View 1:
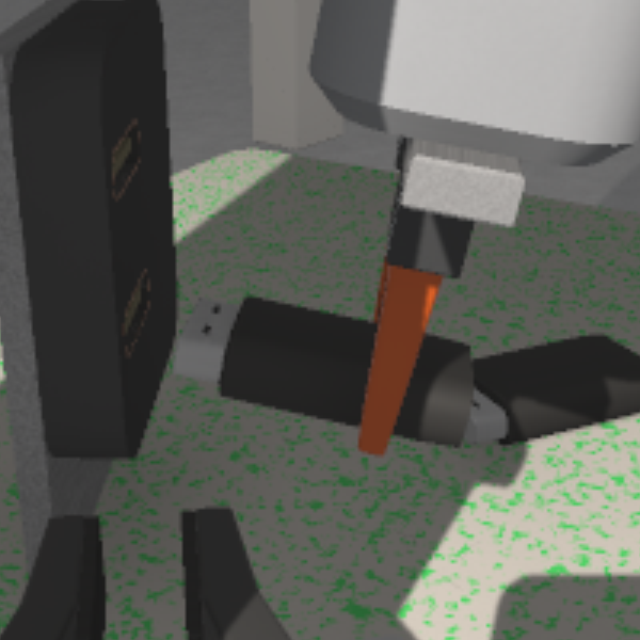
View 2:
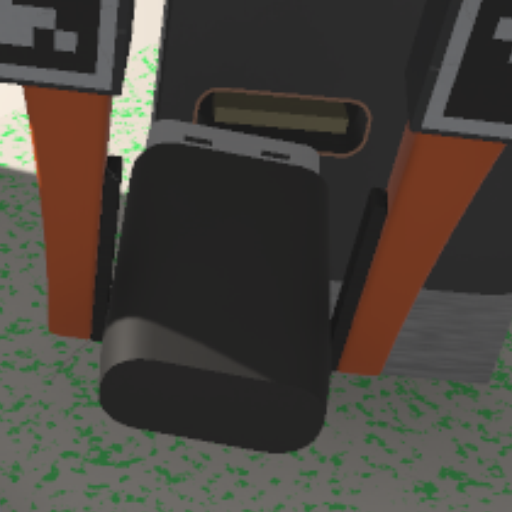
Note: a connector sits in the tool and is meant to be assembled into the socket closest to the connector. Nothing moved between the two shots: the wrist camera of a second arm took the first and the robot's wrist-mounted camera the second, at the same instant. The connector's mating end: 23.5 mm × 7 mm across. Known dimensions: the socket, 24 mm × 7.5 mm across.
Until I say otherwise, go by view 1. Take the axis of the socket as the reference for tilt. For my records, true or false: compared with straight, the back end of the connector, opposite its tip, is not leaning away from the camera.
False
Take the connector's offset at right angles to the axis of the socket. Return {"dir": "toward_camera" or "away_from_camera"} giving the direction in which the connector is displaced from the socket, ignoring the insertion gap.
{"dir": "toward_camera"}
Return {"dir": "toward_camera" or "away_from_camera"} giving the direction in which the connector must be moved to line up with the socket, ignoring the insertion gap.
{"dir": "away_from_camera"}
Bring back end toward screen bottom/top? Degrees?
Toward screen top, 12°
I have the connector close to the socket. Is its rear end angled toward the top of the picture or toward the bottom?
Bottom
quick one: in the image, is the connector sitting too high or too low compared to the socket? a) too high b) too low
b
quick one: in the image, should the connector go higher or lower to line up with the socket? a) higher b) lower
a
